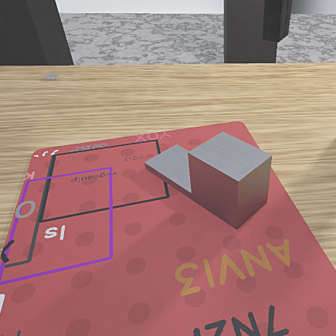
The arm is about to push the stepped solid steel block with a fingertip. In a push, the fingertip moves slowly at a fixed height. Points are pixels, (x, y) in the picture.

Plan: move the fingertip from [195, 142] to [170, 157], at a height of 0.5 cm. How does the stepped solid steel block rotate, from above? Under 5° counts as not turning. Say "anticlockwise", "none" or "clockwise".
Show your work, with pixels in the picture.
In the picture, it goes mostly left.
The center of mass is at [221, 177]. Projected to the push's height, it's at [221, 192].
The push's line passes above the center of mass.
Pushing left, above the center of mass, turns it counterclockwise.
Answer: anticlockwise
